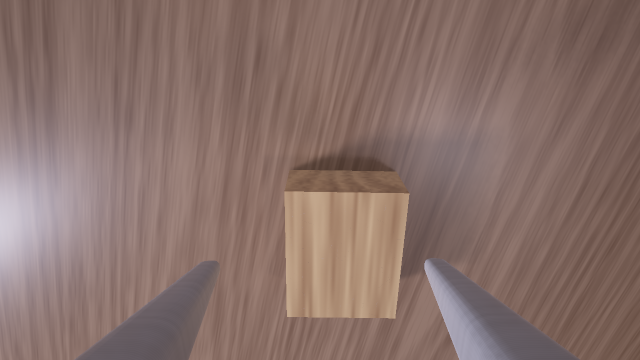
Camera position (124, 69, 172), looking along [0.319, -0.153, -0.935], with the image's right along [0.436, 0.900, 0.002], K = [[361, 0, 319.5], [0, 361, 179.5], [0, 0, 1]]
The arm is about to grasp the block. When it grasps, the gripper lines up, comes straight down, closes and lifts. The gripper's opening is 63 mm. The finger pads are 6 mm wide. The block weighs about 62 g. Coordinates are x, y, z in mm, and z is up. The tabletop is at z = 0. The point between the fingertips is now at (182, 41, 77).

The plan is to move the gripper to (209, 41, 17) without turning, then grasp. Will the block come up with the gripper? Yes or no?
Yes
